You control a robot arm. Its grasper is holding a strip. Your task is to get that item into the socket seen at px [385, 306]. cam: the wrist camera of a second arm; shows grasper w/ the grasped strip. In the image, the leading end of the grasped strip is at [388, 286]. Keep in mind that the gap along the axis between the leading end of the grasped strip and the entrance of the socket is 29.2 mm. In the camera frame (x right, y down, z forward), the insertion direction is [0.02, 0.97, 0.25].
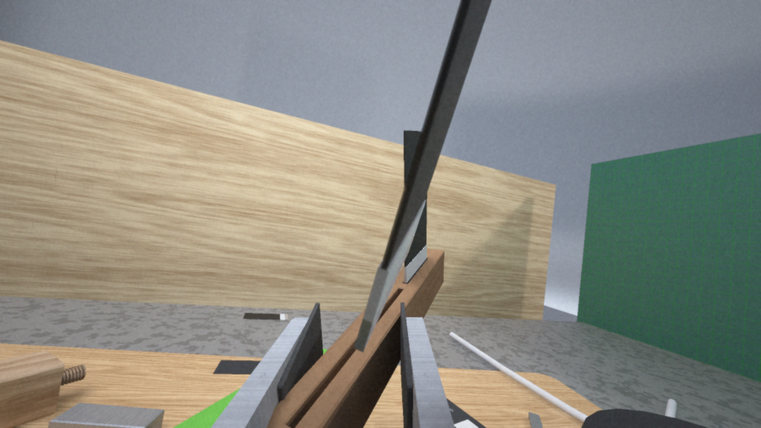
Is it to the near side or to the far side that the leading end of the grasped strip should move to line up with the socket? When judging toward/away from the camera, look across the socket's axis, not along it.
Far side
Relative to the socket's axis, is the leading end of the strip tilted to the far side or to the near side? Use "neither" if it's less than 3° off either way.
Far side
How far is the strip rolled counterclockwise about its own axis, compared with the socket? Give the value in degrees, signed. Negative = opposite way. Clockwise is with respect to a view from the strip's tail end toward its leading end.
+10
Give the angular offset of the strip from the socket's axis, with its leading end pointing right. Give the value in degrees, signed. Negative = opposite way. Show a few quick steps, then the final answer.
Leading end at [388, 286]
30 mm back along its center line: [465, 49]
If it were straight, that would be at [383, 48]
The difference has a component of 76.8 px right
At about 9.32 px/mm, that's 76.8 / 9.32 = 8.2 mm
Its tail end leans asin(8.2 / 30) = 16° that way, so its leading end points left
Answer: -16
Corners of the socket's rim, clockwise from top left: [398, 287], [403, 288], [369, 332], [362, 330]
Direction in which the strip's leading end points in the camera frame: [-0.25, 0.89, 0.38]
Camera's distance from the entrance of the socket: 9.2 cm
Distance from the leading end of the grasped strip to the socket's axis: 41.4 mm
